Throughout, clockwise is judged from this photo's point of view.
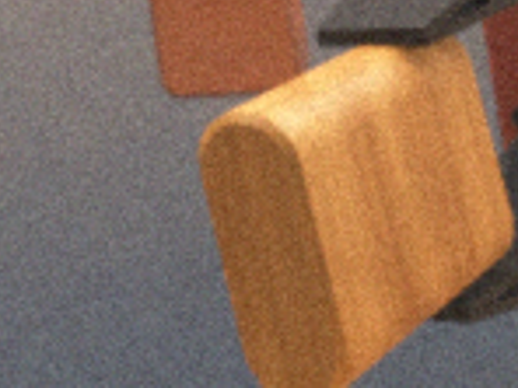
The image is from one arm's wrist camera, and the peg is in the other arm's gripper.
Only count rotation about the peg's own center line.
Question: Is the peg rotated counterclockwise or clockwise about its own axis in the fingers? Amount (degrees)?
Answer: 6.0° counterclockwise
